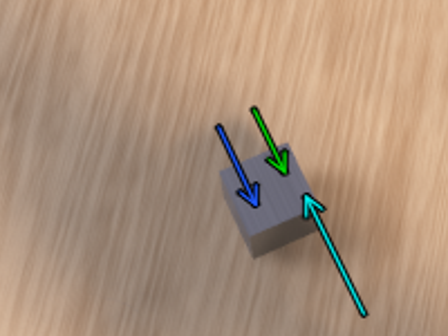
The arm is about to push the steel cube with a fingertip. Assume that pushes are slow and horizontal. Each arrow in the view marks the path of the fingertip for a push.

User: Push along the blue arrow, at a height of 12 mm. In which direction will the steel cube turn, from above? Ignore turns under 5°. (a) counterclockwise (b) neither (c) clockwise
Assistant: a
